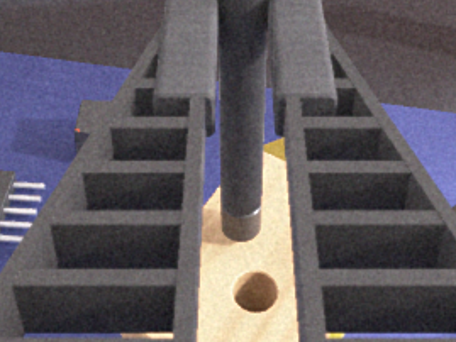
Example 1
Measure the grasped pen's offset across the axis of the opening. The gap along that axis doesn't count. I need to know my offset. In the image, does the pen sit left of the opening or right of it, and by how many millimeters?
Left of it, 4.4 mm
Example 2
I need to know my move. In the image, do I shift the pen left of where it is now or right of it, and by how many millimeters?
Right of it, 4.4 mm
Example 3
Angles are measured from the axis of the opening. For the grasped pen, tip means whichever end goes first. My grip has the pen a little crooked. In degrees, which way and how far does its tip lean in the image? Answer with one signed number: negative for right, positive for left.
-2°
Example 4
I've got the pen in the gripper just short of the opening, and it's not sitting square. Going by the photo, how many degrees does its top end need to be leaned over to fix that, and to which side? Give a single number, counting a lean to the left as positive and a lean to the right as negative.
-2°
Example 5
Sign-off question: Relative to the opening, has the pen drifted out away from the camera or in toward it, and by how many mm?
Out away from the camera, 16.6 mm
